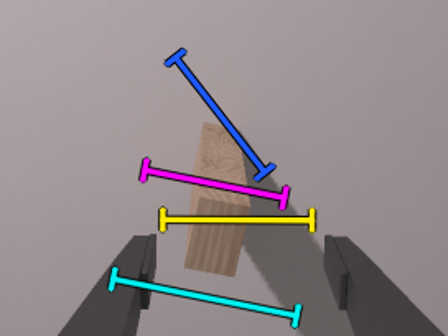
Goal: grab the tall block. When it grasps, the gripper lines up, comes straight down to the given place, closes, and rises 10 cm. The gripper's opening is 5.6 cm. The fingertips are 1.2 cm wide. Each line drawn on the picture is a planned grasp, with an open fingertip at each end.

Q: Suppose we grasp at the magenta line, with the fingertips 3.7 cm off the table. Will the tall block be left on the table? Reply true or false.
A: false
